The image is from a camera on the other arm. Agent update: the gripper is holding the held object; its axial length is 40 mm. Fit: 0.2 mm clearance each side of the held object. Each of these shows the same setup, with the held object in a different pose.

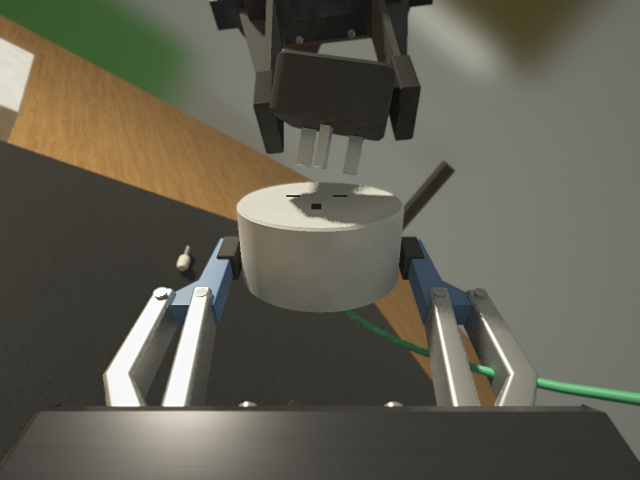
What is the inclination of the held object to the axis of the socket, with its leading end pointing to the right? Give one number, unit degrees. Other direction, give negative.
-10

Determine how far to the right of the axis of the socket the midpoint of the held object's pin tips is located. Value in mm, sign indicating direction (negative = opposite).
+2.8

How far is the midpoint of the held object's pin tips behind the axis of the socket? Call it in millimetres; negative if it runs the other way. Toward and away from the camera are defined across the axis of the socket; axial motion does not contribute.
+2.2

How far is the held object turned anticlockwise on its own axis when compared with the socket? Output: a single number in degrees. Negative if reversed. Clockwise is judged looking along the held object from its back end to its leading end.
-11
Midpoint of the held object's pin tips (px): (322, 169)
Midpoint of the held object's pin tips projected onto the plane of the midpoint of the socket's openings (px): (322, 200)
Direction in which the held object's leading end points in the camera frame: [-0.18, 0.97, 0.17]

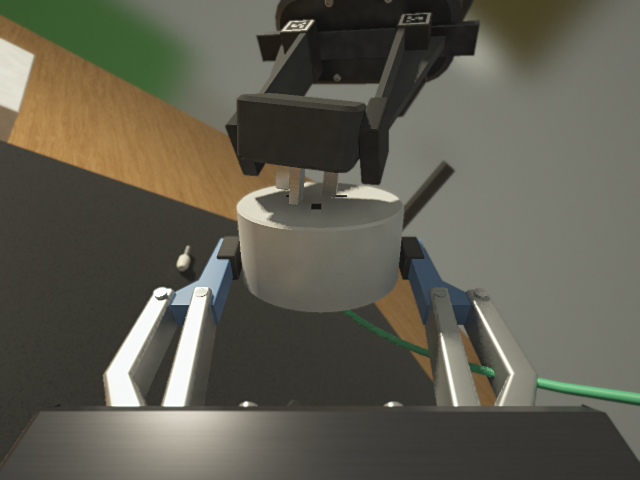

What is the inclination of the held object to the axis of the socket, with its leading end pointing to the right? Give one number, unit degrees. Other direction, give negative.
-5

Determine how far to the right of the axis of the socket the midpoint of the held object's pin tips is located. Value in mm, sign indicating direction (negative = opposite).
-6.9

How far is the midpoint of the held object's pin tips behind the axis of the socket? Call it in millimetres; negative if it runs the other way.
-1.3

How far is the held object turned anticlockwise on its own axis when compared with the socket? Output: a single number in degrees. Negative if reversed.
-12
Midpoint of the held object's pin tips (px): (300, 197)
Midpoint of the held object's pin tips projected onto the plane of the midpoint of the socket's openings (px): (300, 202)
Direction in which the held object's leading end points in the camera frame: [-0.08, 0.91, 0.41]

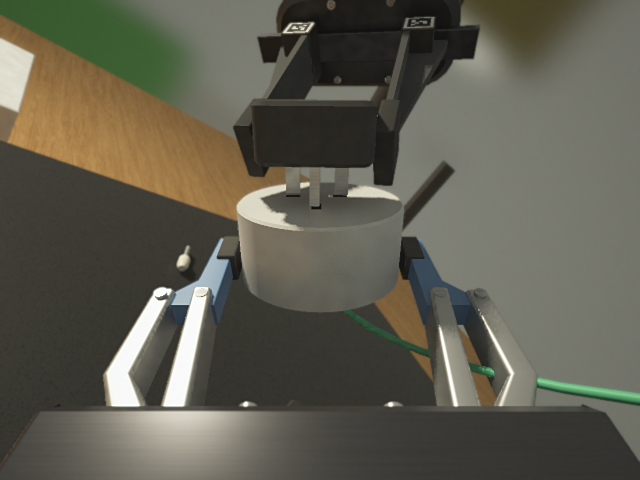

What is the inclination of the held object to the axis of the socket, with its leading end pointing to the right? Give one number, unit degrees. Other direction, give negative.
0

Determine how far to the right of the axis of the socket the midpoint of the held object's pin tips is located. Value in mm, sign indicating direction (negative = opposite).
-0.2

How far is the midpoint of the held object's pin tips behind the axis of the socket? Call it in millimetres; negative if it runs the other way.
-2.1

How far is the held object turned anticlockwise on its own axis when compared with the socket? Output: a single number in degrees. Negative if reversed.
-3
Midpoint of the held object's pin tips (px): (316, 199)
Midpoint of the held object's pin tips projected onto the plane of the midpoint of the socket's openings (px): (316, 202)
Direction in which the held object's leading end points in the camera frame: [-0.01, 0.93, 0.38]

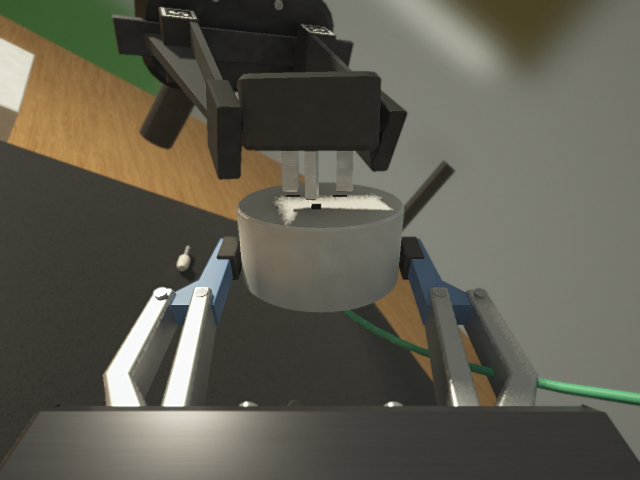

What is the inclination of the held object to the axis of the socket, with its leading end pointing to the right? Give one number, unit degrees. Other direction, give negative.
0

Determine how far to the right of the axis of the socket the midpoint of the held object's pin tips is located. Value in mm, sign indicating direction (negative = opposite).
-0.7

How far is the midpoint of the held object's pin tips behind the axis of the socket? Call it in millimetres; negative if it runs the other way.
-19.8

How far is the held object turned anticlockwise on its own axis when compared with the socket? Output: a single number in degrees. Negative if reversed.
-6
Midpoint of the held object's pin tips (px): (314, 195)
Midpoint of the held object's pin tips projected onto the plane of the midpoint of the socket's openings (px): (314, 215)
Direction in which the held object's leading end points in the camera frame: [0.00, 0.96, 0.29]

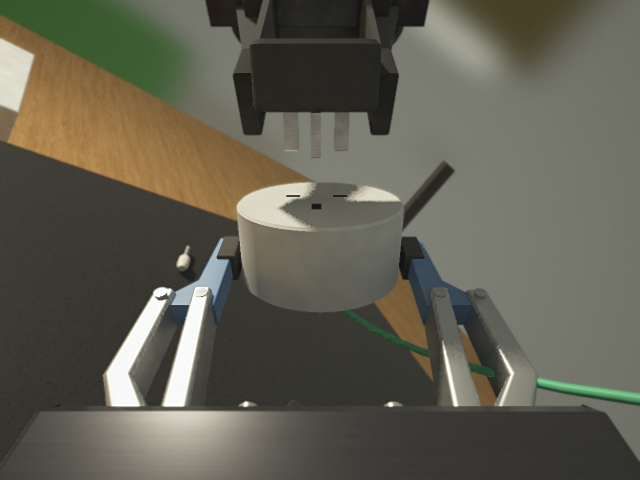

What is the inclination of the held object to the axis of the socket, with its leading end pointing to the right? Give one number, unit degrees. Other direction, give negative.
0

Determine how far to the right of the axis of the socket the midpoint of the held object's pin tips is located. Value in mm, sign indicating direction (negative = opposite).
0.0

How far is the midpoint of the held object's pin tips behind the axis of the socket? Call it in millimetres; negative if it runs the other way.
0.0

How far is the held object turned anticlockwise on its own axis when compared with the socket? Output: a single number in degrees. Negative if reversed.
0
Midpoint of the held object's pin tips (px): (316, 153)
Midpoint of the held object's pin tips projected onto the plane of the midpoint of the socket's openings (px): (316, 201)
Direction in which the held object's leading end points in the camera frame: [0.00, 0.93, 0.38]

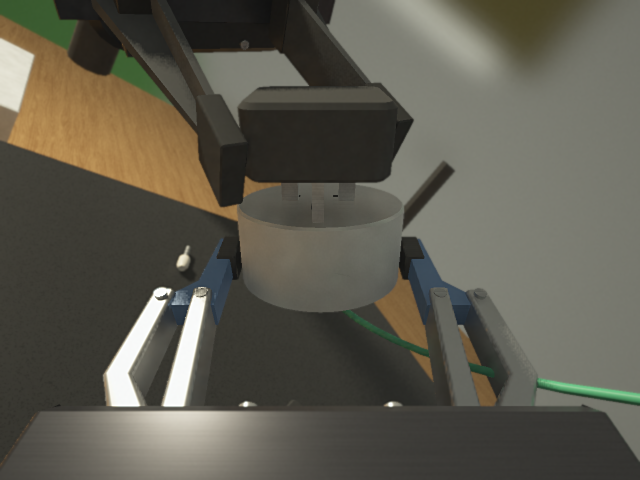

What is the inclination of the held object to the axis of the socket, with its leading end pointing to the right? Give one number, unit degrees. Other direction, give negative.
0

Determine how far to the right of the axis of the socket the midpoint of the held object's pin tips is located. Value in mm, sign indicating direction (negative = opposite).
+0.7

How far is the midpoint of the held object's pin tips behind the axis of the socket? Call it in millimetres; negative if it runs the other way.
-25.8

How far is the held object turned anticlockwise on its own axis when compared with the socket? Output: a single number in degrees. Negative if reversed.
0
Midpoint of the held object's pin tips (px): (318, 209)
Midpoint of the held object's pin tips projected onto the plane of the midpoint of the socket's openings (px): (318, 220)
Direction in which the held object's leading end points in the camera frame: [0.00, 0.87, 0.50]

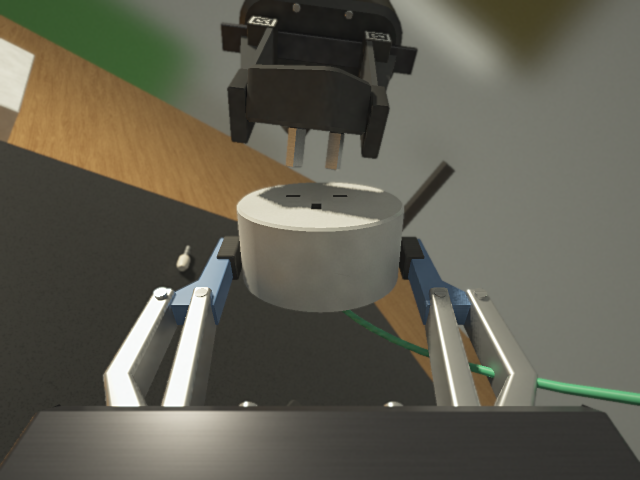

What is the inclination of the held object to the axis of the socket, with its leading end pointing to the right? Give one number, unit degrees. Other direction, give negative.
-7

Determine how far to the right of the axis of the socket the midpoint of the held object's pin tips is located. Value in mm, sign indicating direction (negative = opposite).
-6.1

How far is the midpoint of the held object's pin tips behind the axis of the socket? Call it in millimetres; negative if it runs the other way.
+17.0

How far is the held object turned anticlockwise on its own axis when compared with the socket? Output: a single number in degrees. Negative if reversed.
-30
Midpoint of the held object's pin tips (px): (302, 166)
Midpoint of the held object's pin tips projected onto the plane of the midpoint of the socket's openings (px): (303, 192)
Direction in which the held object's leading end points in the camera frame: [-0.11, 0.95, 0.29]

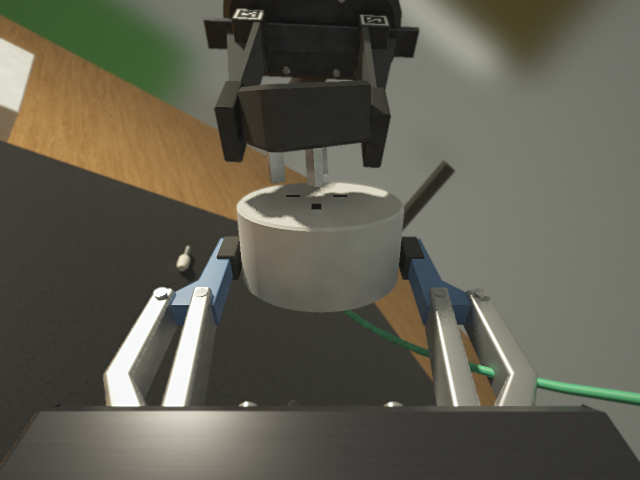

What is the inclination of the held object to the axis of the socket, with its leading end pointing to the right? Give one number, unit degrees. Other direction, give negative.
+3

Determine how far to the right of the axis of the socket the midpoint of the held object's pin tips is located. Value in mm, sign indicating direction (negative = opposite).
-3.7

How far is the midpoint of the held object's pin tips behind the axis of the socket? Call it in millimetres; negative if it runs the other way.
+4.2

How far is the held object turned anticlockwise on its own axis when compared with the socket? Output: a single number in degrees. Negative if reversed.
+27
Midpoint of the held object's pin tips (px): (308, 182)
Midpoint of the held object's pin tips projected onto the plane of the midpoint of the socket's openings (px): (308, 199)
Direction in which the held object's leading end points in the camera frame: [0.05, 0.92, 0.38]
